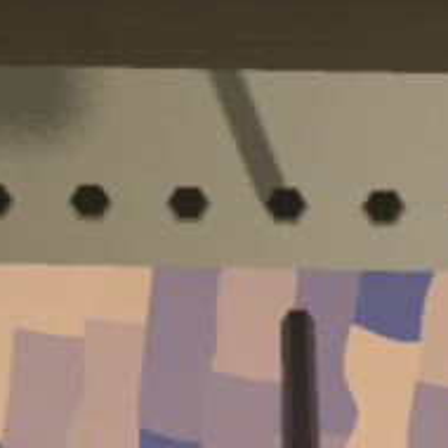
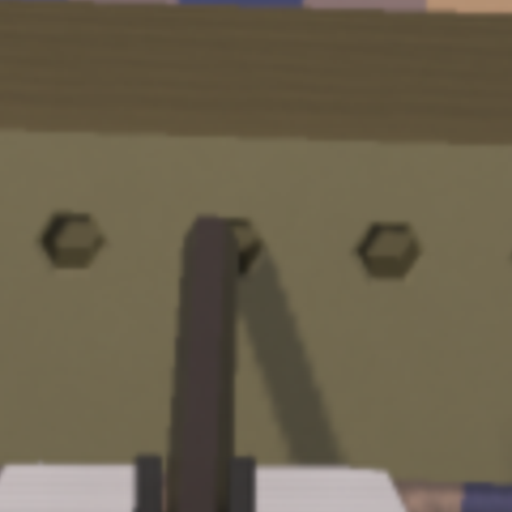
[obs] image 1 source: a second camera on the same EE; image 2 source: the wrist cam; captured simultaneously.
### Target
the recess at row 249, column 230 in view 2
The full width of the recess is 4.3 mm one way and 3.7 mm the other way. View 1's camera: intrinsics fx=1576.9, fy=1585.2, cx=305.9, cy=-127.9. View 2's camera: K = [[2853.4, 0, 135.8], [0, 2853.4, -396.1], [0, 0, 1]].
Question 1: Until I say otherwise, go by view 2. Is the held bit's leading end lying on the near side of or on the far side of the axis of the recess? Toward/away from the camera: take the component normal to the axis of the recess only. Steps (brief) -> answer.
View 2: tip at (210, 237), recess at (230, 249)
View 1: tip at (297, 320), recess at (285, 206)
Let g be the gap along the axis, d the offset away from view 2's camera, and s the offset to the right in view 2
s ≈ -1.2 mm
In view 2 it looks -0.7 mm out along the axis: 0.38 g + 0.92 d + 0.01 s = -0.7
In view 1 it looks 11.1 mm out along the axis: 0.51 g - 0.86 d + 0.04 s = 11.1
Solving: g = 12.1 mm, d = -5.8 mm
Final answer: near side
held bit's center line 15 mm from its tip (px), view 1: (300, 419)
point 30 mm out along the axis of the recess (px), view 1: (281, 386)
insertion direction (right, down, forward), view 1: [0.00, -0.33, 0.95]
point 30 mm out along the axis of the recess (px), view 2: (235, 463)
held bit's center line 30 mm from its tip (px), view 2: (200, 469)
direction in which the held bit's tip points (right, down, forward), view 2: [0.04, -0.17, 0.98]
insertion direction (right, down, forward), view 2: [0.02, -0.17, 0.99]
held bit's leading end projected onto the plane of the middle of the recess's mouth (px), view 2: (210, 165)
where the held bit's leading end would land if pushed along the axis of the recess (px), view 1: (298, 253)
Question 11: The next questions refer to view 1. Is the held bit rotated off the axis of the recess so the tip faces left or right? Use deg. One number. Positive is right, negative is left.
-1
